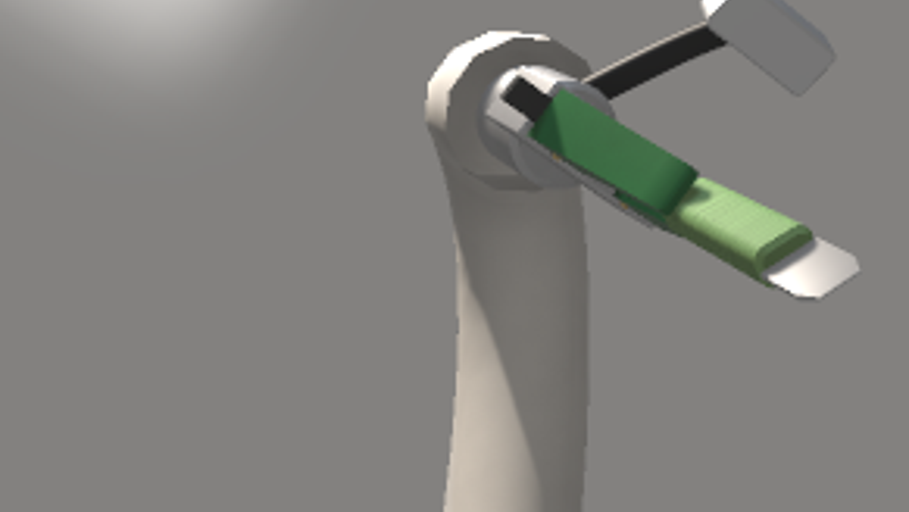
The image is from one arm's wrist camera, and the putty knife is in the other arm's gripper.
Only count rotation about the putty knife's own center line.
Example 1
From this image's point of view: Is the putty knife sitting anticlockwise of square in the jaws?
No

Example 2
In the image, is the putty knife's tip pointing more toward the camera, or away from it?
Toward

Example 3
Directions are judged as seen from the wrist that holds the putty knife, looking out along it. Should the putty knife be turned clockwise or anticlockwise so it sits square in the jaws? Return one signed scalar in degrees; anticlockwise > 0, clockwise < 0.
-27

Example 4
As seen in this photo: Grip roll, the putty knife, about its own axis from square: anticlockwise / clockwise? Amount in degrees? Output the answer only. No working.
27° clockwise

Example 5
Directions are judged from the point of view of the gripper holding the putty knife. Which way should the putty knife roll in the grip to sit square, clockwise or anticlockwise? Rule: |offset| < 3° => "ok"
Clockwise
